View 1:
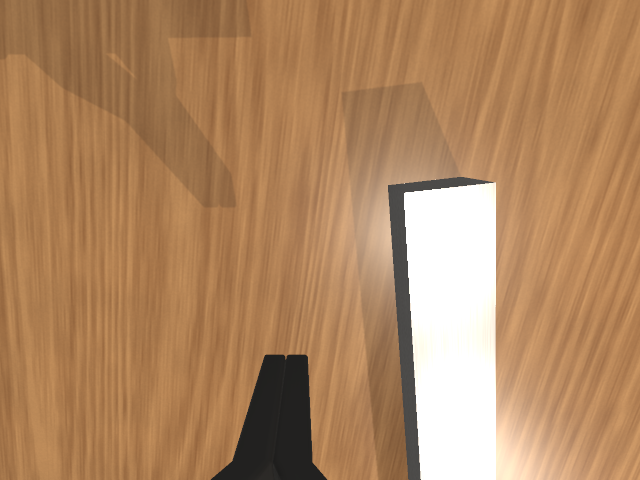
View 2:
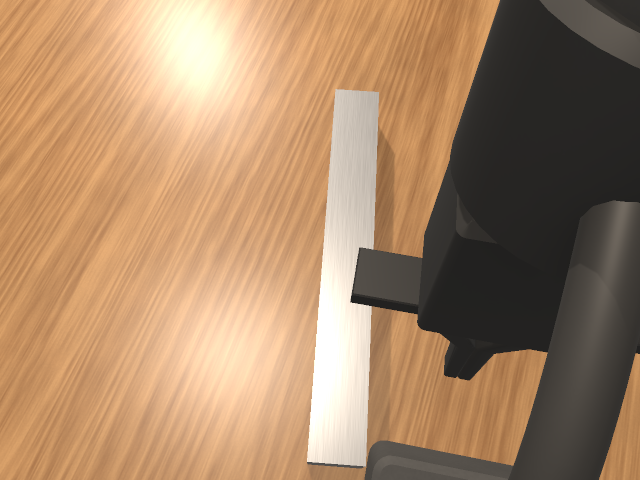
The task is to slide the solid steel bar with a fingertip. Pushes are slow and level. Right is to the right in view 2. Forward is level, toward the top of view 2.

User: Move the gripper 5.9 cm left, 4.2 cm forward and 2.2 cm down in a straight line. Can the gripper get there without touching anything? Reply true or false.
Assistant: false
